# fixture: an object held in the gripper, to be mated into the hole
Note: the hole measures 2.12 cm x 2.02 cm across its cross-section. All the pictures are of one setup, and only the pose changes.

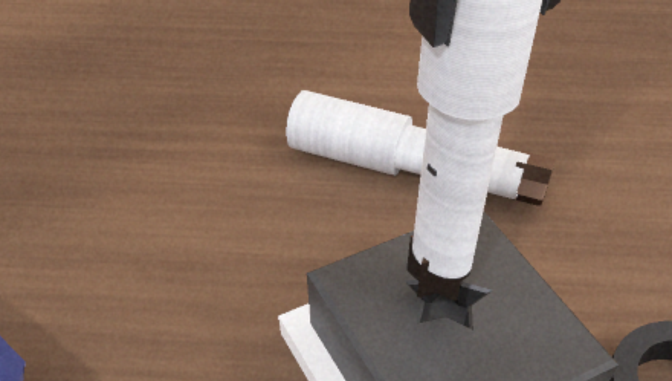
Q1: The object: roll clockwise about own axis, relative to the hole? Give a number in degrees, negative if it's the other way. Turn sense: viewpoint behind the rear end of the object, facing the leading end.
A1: -2.1
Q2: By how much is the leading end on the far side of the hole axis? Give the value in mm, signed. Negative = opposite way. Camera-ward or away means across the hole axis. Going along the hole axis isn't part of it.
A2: +1
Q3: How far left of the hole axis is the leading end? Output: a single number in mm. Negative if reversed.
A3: +3
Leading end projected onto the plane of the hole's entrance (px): (435, 291)
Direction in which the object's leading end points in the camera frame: [-0.02, 0.62, 0.79]

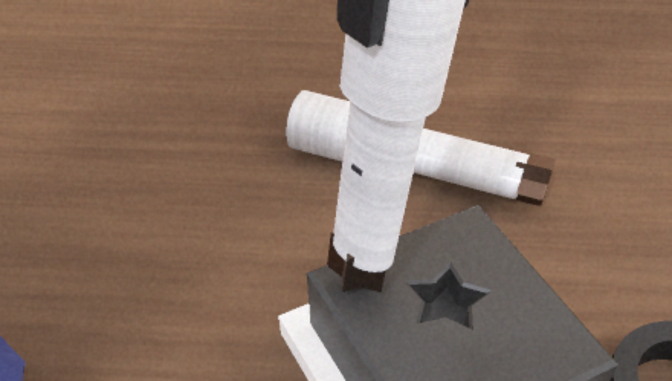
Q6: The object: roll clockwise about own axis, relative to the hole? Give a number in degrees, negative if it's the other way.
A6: -14.1
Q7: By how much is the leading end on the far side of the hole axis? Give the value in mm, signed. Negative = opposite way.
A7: +3
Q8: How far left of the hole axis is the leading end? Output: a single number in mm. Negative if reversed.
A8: +25
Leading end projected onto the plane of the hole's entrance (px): (358, 281)
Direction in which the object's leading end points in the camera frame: [-0.11, 0.59, 0.80]

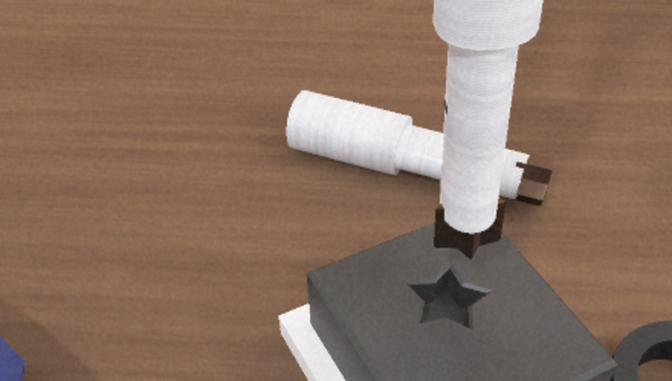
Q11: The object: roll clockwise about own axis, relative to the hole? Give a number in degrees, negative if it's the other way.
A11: +22.9
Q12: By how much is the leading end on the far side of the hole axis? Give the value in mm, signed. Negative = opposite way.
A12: +6
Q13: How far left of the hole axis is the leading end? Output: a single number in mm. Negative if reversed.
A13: -2
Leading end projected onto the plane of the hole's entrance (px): (456, 281)
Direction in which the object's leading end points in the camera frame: [0.06, 0.61, 0.79]

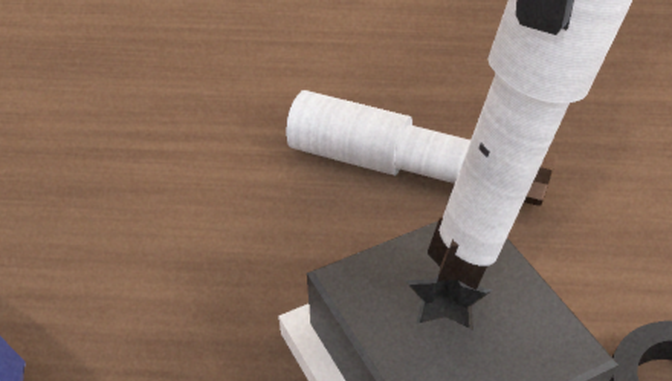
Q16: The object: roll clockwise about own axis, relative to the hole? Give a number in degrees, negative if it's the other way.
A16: -0.8
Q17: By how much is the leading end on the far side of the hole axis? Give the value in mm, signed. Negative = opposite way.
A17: +3
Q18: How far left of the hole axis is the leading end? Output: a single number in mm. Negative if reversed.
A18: -1
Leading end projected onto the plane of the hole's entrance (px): (453, 287)
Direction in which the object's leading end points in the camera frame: [-0.19, 0.61, 0.77]

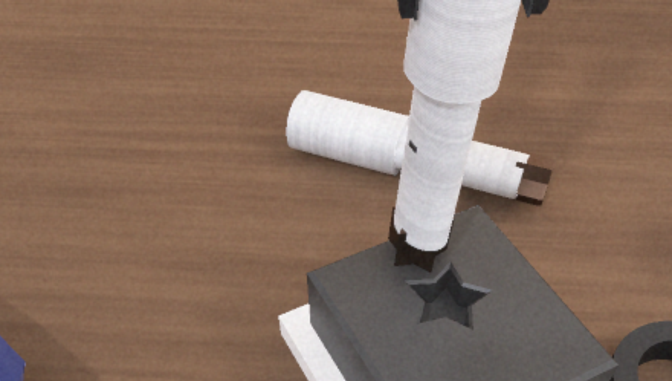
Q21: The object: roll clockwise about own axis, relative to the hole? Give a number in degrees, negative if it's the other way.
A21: +2.5
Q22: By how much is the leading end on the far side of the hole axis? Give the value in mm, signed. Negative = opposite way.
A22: +14
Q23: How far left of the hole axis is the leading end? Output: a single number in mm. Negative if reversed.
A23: +10
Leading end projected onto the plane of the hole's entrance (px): (415, 254)
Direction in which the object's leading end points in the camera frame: [-0.06, 0.57, 0.82]

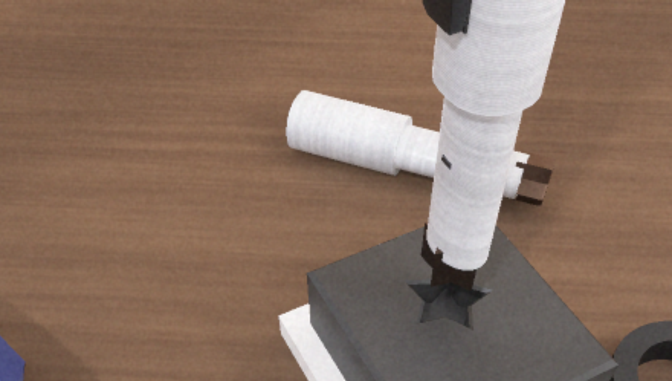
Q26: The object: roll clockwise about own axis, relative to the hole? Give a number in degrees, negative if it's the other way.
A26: 0.0
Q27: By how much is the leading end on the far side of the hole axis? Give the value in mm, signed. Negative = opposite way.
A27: 0
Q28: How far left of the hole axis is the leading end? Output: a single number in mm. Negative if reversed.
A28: 0
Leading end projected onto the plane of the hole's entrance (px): (447, 296)
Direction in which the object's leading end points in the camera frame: [0.00, 0.54, 0.84]

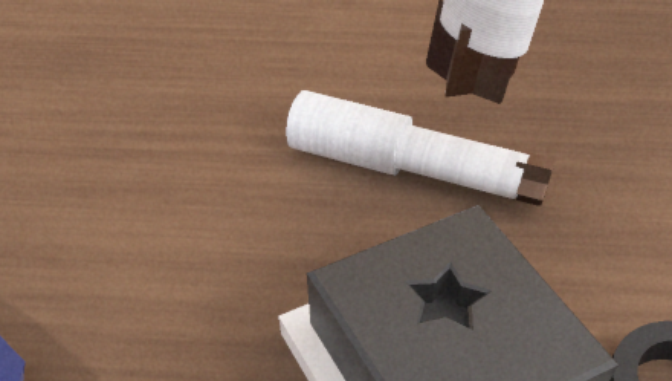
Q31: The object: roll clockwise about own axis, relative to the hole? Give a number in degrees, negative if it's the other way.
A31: -6.0
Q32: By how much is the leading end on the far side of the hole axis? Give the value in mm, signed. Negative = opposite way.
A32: -5
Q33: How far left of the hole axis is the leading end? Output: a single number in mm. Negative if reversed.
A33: +3
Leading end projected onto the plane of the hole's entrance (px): (433, 309)
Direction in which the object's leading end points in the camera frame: [-0.11, 0.59, 0.80]

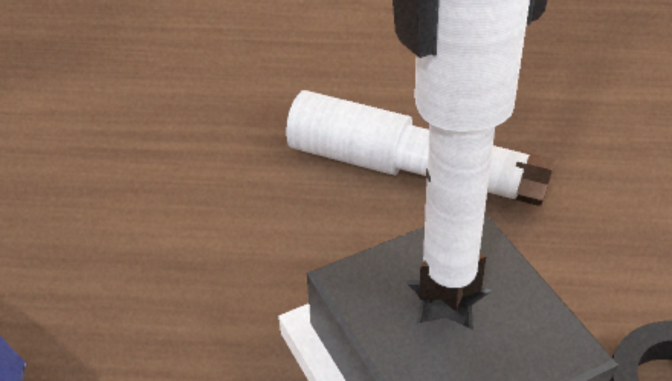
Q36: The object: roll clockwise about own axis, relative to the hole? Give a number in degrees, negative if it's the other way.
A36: +19.2
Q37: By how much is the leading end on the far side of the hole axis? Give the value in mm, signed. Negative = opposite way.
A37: +1
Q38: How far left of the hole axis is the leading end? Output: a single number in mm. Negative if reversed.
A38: 0
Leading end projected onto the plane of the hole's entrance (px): (446, 295)
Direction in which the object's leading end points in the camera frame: [0.05, 0.62, 0.79]
